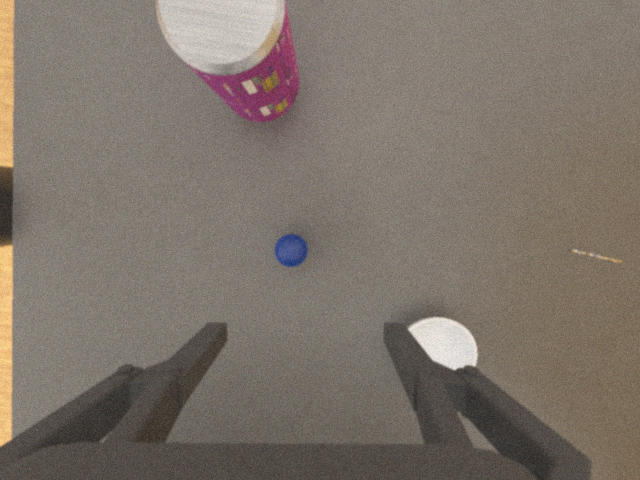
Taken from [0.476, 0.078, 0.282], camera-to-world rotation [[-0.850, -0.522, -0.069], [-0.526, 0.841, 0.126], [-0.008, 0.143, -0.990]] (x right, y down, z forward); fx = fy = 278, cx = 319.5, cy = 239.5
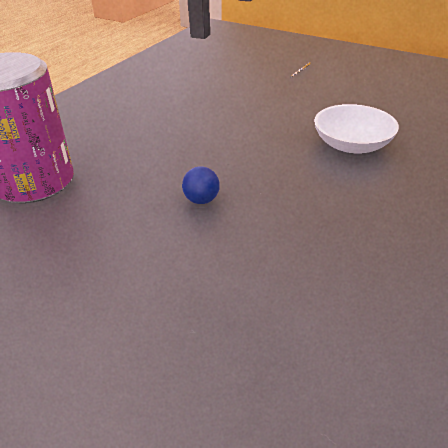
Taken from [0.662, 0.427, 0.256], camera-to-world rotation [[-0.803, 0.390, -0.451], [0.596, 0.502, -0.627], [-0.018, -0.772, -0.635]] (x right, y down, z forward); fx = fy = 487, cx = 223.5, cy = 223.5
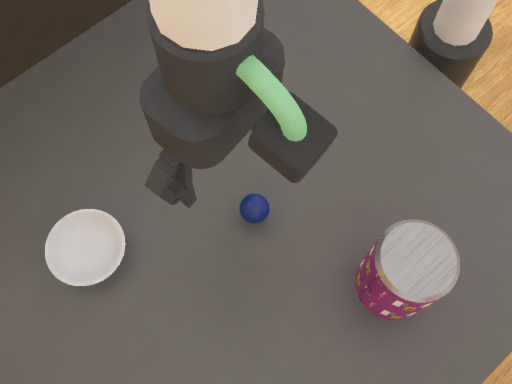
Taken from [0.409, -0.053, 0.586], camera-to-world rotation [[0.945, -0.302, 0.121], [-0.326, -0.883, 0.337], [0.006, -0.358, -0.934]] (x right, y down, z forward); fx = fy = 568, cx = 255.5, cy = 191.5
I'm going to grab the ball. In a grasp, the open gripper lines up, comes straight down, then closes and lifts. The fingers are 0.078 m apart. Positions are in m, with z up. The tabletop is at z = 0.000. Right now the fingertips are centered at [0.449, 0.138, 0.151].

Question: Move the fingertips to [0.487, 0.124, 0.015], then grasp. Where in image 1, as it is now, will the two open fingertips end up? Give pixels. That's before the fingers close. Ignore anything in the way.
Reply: [247, 234] and [327, 234]

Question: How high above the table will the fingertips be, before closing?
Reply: 0.015 m

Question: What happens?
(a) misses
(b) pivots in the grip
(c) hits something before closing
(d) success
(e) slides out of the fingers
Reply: e
